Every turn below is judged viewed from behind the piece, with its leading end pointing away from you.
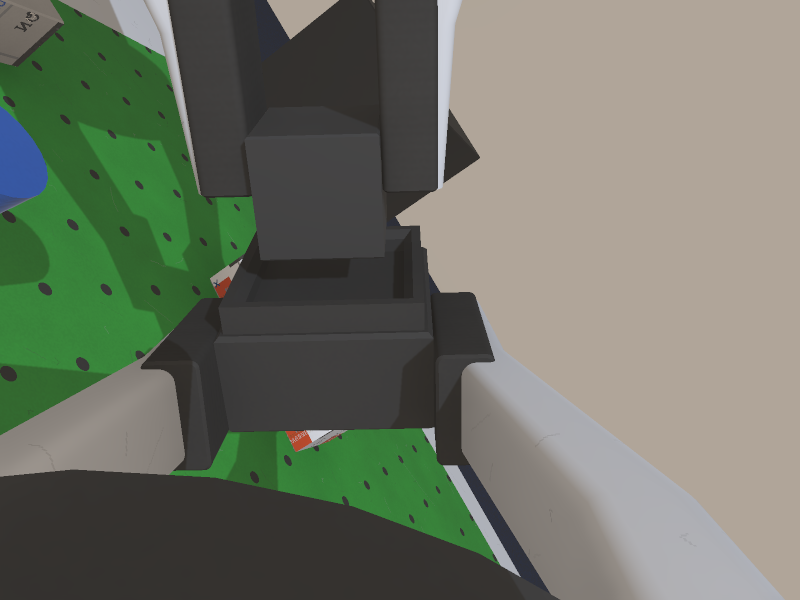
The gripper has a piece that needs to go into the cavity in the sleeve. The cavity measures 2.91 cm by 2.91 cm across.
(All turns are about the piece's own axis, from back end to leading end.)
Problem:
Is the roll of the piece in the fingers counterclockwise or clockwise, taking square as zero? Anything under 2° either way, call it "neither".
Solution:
neither
